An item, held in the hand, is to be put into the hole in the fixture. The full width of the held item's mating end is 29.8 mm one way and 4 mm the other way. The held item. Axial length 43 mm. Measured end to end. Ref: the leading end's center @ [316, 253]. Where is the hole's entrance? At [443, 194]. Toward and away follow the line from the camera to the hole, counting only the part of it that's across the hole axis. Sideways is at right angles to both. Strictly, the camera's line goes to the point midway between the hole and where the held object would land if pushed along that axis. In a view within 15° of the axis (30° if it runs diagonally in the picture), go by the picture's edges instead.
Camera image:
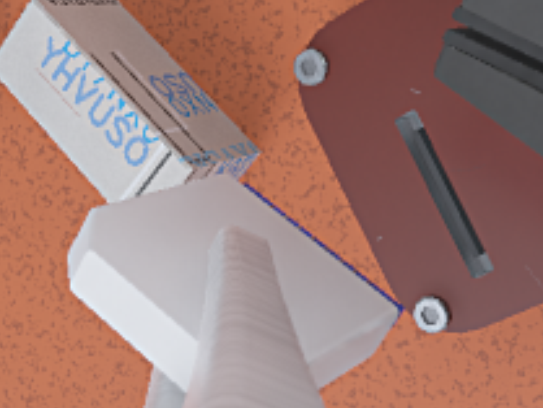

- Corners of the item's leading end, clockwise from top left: [245, 180], [406, 307], [391, 329], [232, 202]
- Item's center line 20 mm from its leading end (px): [246, 283]
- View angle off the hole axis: 23°
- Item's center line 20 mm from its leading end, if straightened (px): [246, 283]
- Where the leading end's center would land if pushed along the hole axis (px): [426, 206]
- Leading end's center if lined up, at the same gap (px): [335, 239]
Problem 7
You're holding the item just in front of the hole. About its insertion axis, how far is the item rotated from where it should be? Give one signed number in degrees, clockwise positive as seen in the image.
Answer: -29°
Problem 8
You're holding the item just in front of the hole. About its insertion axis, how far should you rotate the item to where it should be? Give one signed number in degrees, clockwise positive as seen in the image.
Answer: +29°
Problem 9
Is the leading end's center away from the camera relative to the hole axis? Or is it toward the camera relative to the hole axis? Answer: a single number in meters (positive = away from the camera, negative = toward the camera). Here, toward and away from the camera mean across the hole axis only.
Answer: 0.0038
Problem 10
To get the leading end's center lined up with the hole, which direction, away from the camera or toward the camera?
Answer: Toward
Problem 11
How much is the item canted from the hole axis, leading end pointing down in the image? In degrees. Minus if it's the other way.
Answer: 0
